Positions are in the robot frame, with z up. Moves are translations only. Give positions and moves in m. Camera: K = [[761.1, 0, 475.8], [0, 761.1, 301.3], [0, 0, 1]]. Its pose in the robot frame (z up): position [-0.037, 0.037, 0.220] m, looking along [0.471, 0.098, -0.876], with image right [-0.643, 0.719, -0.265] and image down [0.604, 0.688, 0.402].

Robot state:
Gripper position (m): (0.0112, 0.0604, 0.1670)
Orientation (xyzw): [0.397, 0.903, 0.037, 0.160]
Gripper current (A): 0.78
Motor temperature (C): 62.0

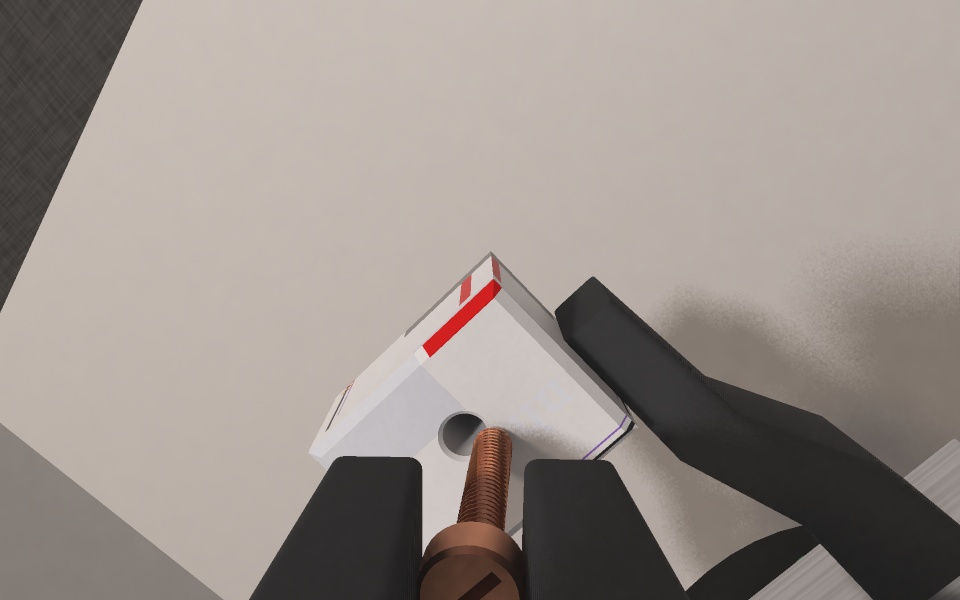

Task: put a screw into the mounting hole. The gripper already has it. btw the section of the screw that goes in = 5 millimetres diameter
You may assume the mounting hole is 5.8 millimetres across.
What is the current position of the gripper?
(0.0112, 0.0604, 0.1670)
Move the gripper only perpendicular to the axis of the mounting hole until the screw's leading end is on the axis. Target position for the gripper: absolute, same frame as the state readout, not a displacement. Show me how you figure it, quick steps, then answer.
Now at (0.0112, 0.0604, 0.1670)
Move by (0.0017, -0.0031, 0.0008)
x: 0.0112 + 0.0017 = 0.0129
y: 0.0604 - 0.0031 = 0.0573
z: 0.1670 + 0.0008 = 0.1678
So: (0.0129, 0.0573, 0.1678)
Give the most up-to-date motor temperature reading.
62.0 C
